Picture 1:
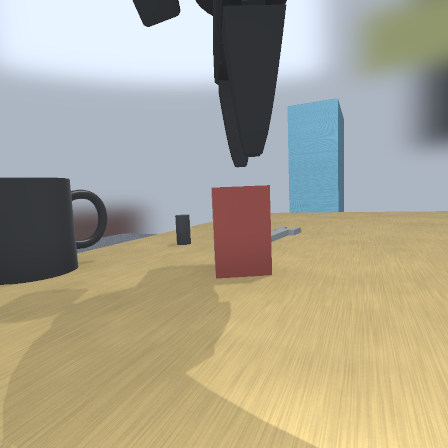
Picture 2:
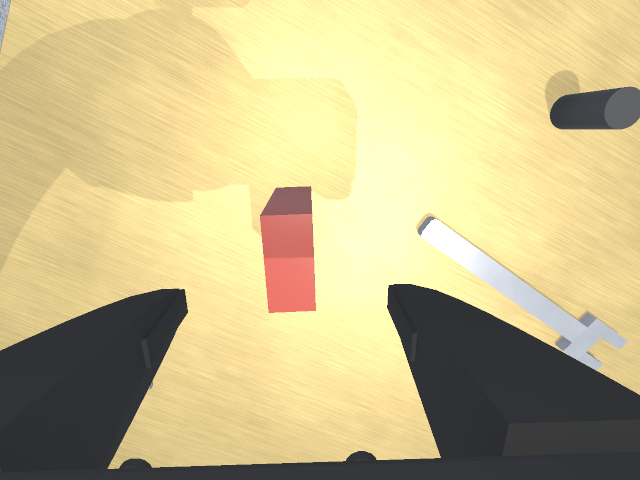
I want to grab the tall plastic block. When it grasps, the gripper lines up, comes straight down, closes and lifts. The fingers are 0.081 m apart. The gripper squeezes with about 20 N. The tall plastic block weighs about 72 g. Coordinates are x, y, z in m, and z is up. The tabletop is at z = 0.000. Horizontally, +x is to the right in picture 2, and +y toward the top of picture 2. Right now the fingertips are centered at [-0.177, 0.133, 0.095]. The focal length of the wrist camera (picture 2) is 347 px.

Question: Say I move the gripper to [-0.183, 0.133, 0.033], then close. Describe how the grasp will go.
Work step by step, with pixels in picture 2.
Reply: Open fingertips: [212, 249] and [353, 246]
Their height above the table: 0.033 m
Way in: clear.
The fingers overlap it by 0.043 m from their tips.
Width at the pads: 0.023 m
Once gripped, the pads press on it head-on.
Weight: about 72 g
Center of mass: [293, 240], 0.006 m horizontally from the middle of where it's gripped
The pads can hold that.
Answer: It's held firmly, and lifts cleanly.
